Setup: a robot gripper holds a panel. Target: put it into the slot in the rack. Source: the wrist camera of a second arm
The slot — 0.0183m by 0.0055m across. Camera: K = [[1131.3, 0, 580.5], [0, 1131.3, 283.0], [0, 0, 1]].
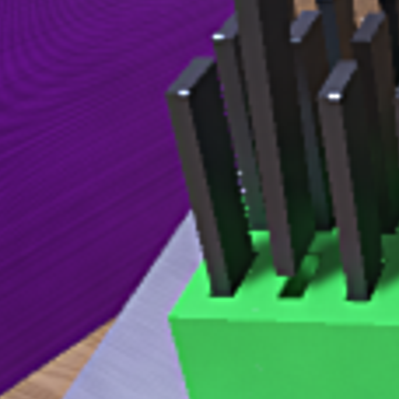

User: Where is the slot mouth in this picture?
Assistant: (299, 275)
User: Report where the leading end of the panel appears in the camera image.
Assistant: (296, 255)
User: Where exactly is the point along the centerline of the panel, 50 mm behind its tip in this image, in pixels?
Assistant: (268, 51)
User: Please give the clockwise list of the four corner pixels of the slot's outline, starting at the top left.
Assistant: (298, 254), (321, 254), (300, 299), (276, 298)
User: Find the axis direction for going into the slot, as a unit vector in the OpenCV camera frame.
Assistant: [0.01, 0.82, 0.57]
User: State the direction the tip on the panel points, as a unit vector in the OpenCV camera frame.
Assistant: [-0.03, 0.82, 0.57]
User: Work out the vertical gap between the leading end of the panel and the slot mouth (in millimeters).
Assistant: 5.6 mm
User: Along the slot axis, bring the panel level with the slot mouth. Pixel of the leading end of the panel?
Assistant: (299, 275)
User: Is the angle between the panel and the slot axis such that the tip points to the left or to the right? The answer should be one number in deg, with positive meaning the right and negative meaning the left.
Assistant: -2
